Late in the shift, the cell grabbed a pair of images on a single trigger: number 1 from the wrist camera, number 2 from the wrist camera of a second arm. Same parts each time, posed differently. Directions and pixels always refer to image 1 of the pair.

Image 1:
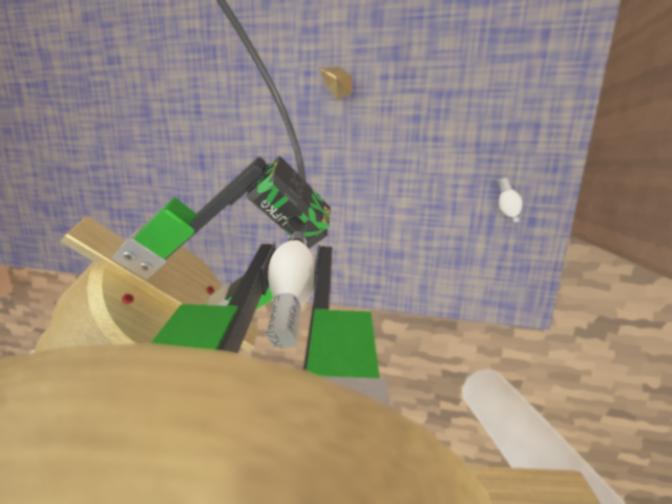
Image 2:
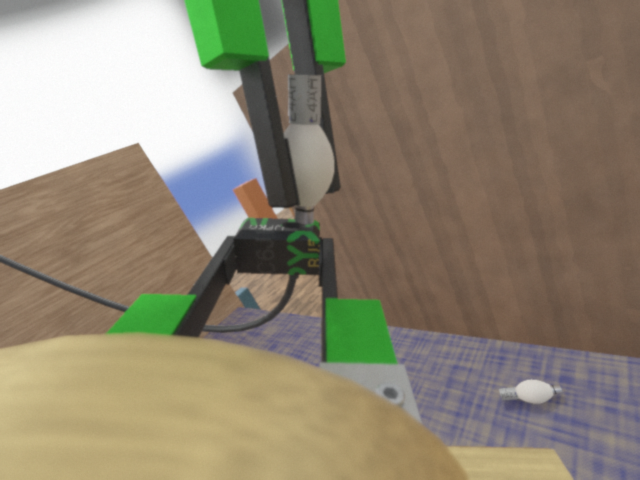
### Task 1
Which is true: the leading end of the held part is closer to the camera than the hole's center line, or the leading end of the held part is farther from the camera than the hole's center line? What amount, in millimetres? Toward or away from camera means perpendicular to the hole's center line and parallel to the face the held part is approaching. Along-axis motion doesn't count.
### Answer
Farther, 4 mm
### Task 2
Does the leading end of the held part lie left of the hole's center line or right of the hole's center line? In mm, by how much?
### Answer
Right, 2 mm
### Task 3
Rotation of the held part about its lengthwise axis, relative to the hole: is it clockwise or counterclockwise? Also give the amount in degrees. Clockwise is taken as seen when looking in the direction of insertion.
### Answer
Clockwise, 26 degrees
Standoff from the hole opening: 3 mm

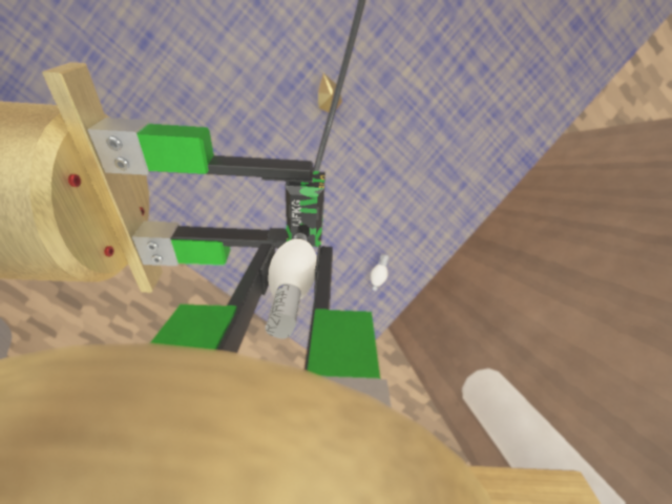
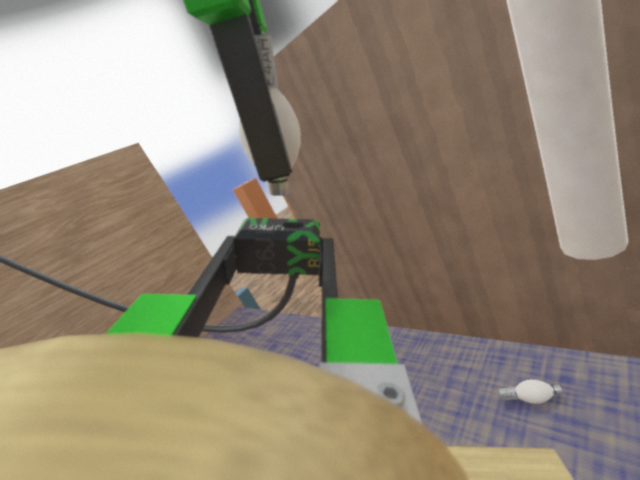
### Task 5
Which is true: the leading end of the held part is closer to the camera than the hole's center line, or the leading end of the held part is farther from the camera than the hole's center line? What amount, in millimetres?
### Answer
Closer, 5 mm
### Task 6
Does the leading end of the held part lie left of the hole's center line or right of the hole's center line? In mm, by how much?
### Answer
Left, 1 mm
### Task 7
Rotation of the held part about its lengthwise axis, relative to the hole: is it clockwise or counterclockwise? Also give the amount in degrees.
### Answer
Clockwise, 19 degrees
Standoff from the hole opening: 12 mm

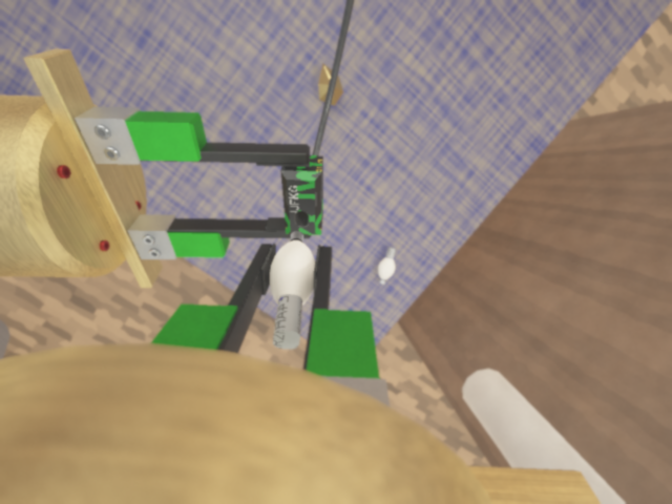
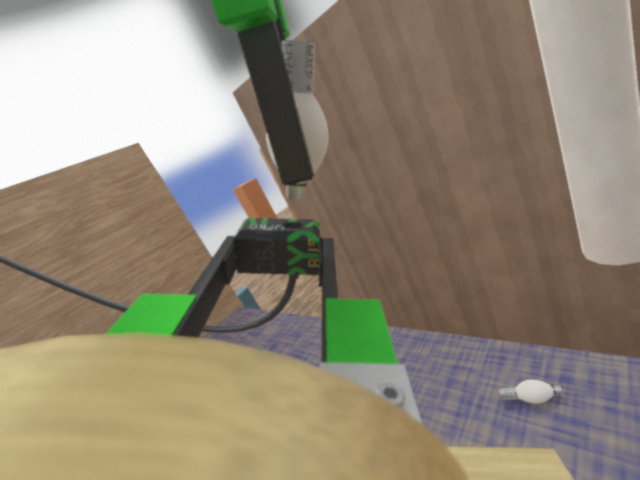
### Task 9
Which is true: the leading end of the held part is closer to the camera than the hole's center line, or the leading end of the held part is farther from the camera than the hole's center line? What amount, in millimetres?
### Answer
Farther, 2 mm
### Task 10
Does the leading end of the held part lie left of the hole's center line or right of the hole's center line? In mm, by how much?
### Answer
Left, 1 mm
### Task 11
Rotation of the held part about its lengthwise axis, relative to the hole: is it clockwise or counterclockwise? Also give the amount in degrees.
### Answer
Clockwise, 10 degrees
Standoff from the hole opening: 11 mm

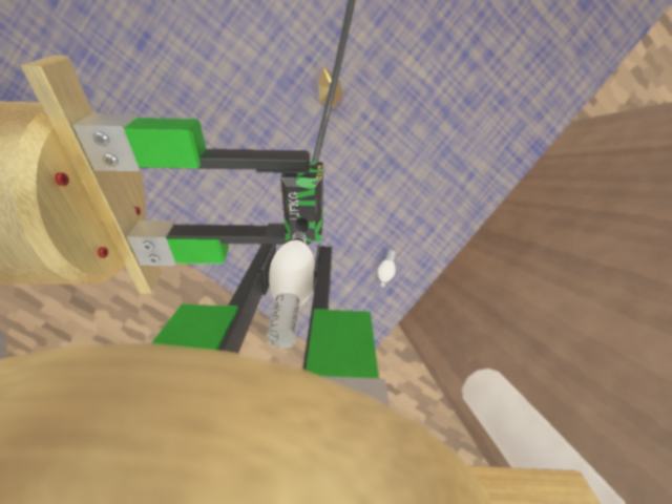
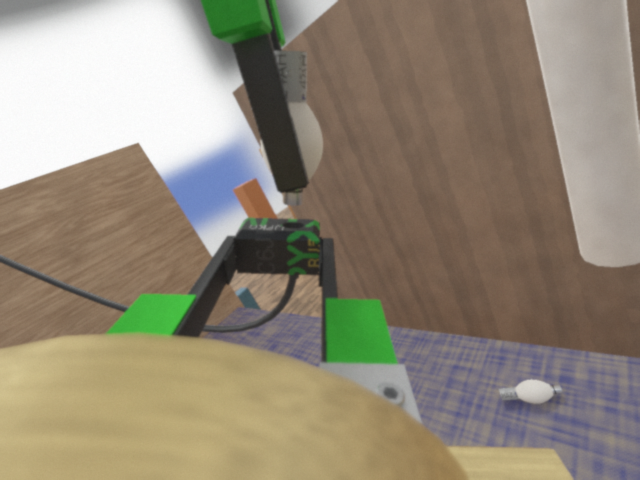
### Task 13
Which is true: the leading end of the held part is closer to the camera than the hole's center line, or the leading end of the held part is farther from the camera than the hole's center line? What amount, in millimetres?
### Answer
0 mm
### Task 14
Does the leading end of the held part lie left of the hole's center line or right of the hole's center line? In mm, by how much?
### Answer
0 mm
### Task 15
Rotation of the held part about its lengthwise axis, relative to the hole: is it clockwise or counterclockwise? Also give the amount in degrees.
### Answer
0 degrees
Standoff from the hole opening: 9 mm

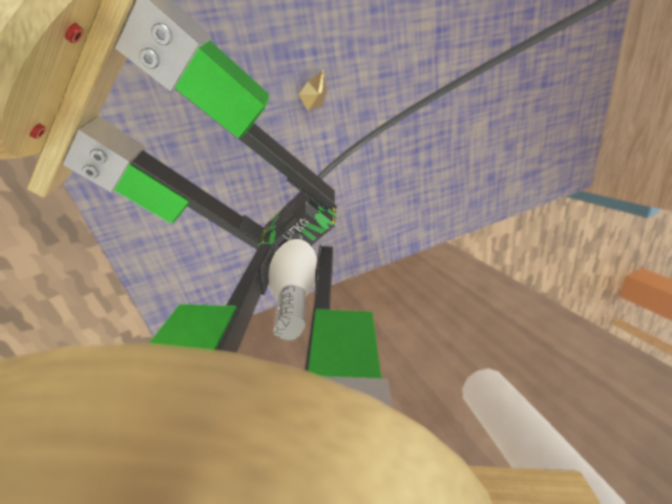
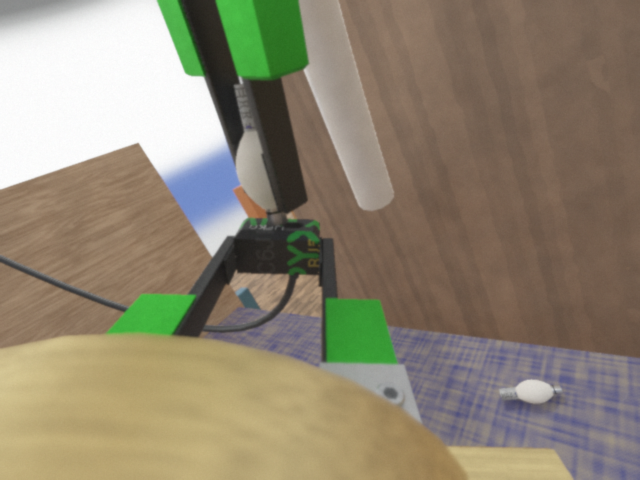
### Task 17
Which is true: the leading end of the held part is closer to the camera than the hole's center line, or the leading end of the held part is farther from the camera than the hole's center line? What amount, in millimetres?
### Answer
Closer, 5 mm
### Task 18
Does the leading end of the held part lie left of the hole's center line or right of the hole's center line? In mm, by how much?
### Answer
Right, 3 mm
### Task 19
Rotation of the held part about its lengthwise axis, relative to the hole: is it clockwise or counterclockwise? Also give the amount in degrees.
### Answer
Counterclockwise, 17 degrees
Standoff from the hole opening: 1 mm
